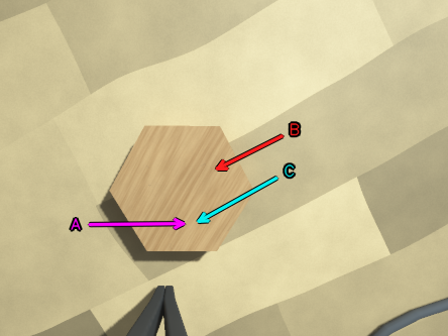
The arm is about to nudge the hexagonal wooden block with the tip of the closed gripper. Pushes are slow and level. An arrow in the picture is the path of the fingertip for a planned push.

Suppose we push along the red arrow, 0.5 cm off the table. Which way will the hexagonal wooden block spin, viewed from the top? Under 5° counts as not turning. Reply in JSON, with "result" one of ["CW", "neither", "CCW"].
{"result": "neither"}
